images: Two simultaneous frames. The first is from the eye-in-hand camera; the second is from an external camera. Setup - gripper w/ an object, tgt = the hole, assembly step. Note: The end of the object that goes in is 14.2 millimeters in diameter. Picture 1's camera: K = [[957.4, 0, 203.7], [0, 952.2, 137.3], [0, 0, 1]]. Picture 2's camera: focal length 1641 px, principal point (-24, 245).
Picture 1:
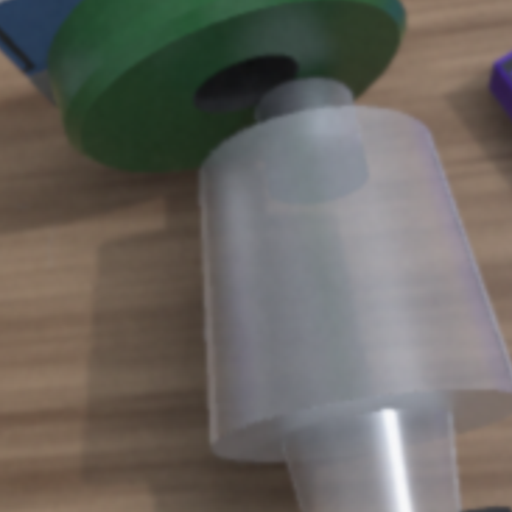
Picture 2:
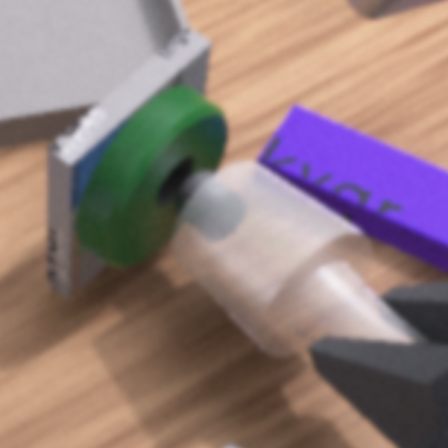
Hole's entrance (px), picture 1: (246, 84)
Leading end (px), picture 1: (303, 102)
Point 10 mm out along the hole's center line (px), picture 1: (270, 148)
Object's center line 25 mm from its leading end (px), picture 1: (333, 262)
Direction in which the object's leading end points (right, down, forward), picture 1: [-0.12, -0.88, 0.46]
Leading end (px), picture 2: (193, 192)
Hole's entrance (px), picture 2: (175, 181)
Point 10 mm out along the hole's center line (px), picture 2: (205, 201)
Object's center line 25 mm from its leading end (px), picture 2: (257, 245)
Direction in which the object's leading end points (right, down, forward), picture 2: [-0.59, -0.57, 0.58]
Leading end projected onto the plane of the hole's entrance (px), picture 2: (189, 189)
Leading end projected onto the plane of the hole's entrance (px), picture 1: (299, 93)
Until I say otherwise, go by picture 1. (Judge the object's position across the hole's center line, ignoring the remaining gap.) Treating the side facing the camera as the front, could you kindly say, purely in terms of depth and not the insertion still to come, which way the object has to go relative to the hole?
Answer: Toward the front
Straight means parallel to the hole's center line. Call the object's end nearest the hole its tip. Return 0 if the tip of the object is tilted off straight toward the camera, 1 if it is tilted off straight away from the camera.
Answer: 1
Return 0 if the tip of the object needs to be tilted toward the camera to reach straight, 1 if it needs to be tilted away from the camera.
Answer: 0
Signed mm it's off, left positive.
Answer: -6.6 mm
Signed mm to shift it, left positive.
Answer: 6.6 mm
